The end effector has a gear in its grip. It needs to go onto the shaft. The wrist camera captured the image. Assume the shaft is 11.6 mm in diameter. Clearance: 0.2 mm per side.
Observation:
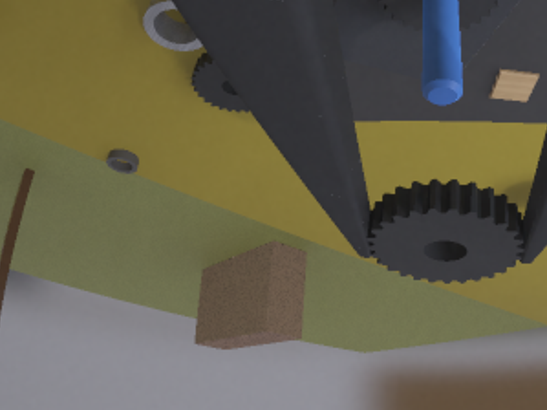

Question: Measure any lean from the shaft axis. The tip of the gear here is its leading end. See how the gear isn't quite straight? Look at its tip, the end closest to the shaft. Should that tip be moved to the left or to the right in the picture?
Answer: Left
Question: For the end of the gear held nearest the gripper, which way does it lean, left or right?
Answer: left
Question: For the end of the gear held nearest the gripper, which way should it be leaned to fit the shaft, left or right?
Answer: right
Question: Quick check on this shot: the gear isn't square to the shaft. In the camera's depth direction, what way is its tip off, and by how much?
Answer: Away from the camera, 8°
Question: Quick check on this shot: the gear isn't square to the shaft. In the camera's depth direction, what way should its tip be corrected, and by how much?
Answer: Toward the camera, 8°
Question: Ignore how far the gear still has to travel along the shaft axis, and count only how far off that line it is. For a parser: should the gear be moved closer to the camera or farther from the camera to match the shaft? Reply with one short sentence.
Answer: It should be moved closer to the camera.
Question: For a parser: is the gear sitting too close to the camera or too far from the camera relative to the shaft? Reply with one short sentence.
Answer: It is too far from the camera.
